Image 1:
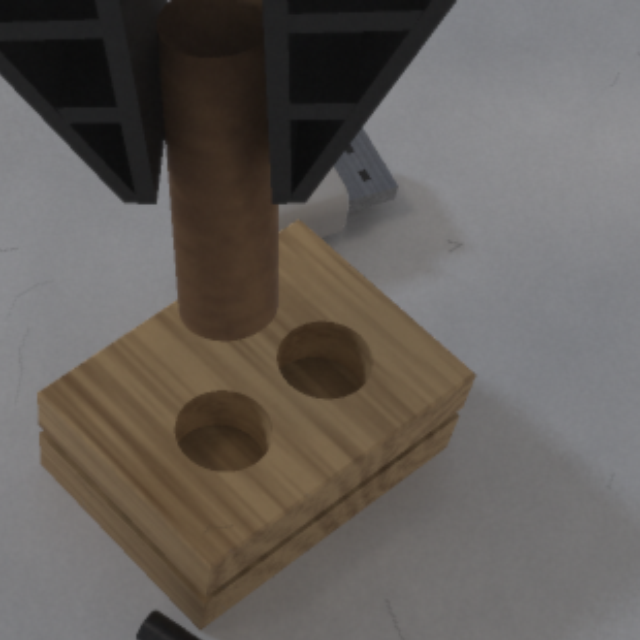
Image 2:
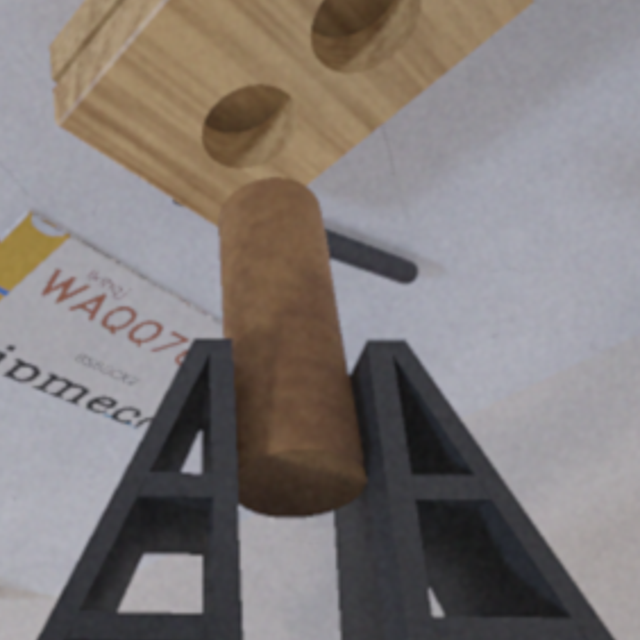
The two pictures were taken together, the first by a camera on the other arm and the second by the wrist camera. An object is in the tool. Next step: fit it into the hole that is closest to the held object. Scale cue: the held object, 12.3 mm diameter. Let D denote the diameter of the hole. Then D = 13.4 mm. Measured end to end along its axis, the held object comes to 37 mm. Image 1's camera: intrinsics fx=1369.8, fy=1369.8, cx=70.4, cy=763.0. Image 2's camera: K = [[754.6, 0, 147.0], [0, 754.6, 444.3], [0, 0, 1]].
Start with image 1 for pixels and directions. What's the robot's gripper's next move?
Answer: Tilt the object's back end 8° right and 5° toward the camera, pivoting on its tip. Shift the object 1.8 mm right and 3.3 mm toward the camera. Then slide it straight in.

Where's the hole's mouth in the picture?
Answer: [223, 430]

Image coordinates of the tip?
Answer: [228, 304]

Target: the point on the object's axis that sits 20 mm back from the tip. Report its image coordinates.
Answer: [223, 165]

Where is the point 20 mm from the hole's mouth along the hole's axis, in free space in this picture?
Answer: [239, 331]

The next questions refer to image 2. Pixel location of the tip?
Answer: [269, 221]

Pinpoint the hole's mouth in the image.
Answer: [249, 128]

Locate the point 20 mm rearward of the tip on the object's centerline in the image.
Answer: [282, 346]

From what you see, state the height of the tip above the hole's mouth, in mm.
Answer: 20.7

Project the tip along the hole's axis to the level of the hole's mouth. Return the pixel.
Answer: [239, 108]

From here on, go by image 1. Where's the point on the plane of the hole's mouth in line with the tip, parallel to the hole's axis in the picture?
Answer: [213, 409]

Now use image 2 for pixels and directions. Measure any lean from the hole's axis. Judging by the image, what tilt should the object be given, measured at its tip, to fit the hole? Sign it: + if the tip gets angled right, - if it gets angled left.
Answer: -6°

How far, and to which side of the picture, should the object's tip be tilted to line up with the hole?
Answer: 6° to the left
